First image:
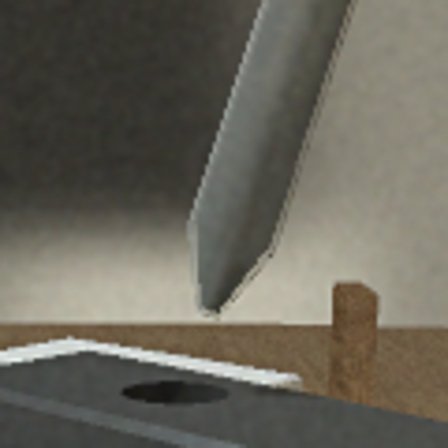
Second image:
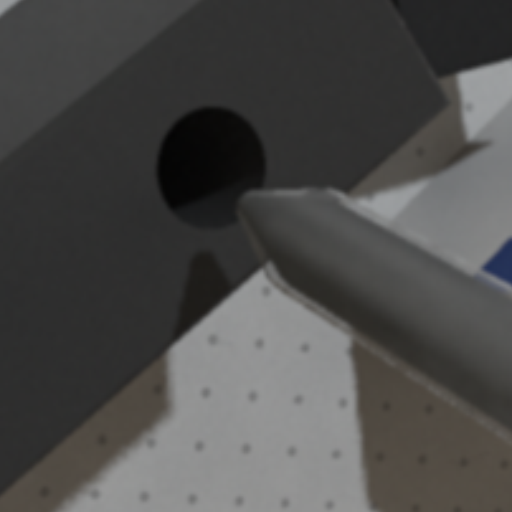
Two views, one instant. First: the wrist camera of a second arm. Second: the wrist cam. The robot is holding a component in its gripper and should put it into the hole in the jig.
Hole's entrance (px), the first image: [175, 392]
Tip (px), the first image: [206, 316]
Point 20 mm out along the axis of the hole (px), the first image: [178, 216]
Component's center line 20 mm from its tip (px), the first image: [260, 150]
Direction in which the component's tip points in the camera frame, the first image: [-0.30, 0.95, 0.08]
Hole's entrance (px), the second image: [211, 168]
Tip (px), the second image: [247, 204]
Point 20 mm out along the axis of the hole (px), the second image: [321, 174]
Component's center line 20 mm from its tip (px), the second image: [390, 290]
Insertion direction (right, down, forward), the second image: [-0.34, -0.08, 0.94]
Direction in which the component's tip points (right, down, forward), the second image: [-0.46, -0.39, 0.80]
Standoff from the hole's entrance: 8.8 mm
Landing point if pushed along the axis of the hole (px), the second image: [202, 200]
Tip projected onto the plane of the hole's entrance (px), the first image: [204, 393]
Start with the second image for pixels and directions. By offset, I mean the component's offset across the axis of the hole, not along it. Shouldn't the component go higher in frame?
Yes
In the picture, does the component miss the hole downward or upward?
It misses downward in the picture.
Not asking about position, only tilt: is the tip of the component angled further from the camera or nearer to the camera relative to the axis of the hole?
Nearer
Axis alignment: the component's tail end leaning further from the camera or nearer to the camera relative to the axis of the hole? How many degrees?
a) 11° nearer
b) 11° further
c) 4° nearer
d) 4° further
b
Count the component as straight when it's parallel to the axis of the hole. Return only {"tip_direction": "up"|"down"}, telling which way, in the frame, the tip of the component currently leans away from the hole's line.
{"tip_direction": "up"}
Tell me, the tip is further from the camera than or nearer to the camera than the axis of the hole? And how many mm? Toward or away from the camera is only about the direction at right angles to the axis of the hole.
Nearer, 0.7 mm
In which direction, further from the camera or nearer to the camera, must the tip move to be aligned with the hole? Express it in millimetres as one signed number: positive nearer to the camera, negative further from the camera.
-0.7
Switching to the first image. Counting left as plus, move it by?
3.3 mm
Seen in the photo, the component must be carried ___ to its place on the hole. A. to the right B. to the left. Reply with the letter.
B
